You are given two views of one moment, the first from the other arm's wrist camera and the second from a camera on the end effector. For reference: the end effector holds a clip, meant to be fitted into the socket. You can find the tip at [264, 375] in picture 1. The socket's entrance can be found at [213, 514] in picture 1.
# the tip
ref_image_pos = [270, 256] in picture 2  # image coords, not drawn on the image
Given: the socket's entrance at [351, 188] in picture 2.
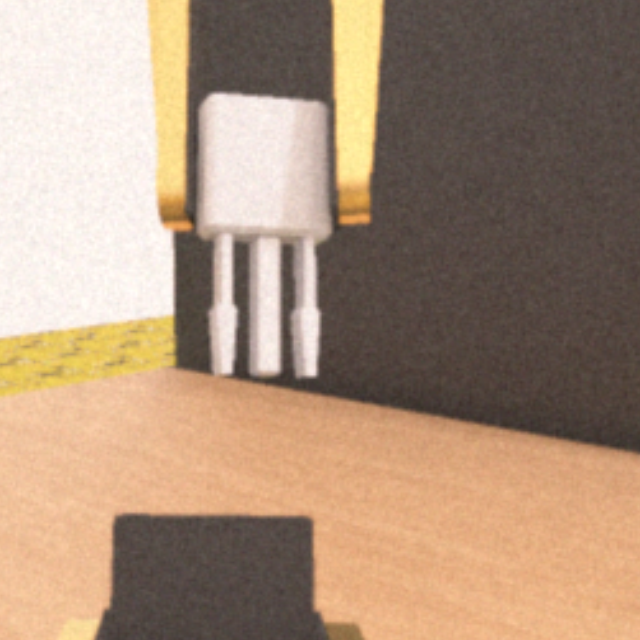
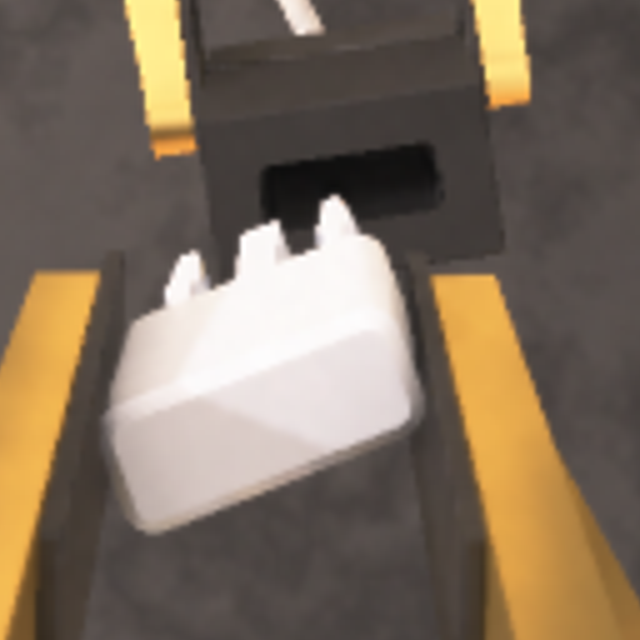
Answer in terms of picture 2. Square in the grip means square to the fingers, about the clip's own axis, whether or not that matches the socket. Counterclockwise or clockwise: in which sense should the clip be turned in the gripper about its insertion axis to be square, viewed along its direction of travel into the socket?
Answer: Clockwise
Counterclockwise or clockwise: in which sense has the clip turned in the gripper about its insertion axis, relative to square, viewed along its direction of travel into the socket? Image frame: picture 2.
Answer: Counterclockwise
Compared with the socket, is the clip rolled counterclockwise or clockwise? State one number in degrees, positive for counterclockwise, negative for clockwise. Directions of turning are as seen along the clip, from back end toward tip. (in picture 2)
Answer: 13
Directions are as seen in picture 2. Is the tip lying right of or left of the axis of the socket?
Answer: left
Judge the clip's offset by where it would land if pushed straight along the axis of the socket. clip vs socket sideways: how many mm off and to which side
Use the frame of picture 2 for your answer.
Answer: 7 mm, left
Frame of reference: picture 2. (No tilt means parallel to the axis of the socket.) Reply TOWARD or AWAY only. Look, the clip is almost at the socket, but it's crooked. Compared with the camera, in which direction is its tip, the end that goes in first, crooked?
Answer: AWAY
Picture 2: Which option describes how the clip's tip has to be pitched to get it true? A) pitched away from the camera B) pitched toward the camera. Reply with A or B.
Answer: B
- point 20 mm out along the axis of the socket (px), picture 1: [214, 377]
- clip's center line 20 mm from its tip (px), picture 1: [264, 244]
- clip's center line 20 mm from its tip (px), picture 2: [266, 322]
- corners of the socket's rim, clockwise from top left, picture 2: [255, 167], [436, 140], [446, 208], [265, 235]
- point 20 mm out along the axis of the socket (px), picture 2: [359, 254]
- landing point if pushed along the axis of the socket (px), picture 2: [271, 188]
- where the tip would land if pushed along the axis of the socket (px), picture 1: [264, 515]
